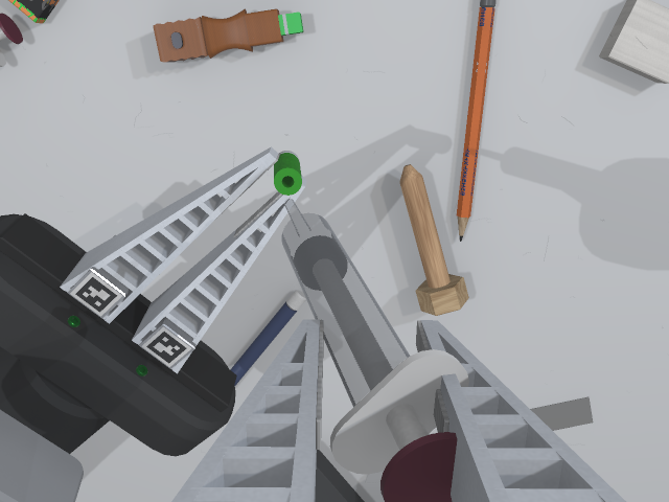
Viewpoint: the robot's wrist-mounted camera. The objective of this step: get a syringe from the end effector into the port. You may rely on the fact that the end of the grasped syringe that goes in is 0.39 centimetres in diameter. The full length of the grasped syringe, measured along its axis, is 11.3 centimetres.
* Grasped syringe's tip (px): (289, 203)
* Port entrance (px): (288, 181)
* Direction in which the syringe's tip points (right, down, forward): [-0.26, -0.44, 0.86]
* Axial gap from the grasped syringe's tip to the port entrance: 27 mm
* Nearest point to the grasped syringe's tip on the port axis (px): (289, 206)
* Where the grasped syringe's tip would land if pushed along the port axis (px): (287, 178)
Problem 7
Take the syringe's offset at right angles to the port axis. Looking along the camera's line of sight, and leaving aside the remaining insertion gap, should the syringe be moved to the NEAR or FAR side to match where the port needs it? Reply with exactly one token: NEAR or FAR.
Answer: FAR
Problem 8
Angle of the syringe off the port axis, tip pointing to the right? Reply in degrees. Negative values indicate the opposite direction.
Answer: -10
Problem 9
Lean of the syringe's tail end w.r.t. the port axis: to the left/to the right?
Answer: Right
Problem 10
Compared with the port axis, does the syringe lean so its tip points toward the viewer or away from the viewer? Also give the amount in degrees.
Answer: 5° toward
